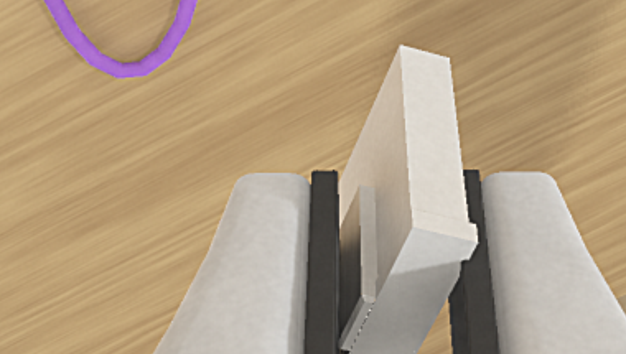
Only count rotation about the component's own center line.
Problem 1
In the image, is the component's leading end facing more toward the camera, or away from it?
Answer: away
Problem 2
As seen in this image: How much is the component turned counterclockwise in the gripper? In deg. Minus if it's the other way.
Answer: -19
